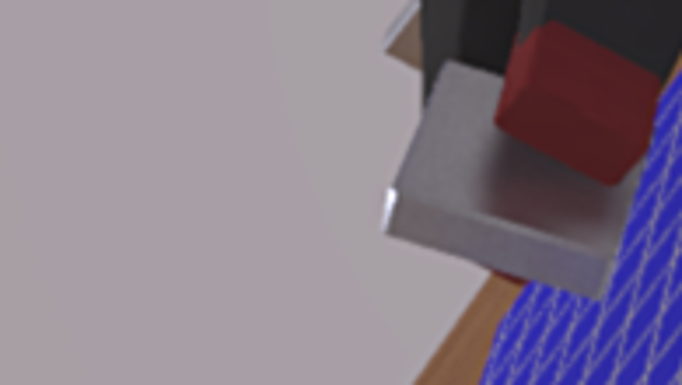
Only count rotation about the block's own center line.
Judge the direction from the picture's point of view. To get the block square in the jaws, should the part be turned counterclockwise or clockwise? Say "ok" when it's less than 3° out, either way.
Clockwise
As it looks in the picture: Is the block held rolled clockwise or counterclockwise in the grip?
Counterclockwise
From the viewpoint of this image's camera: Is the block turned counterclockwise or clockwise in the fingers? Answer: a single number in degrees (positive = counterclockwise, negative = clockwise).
18
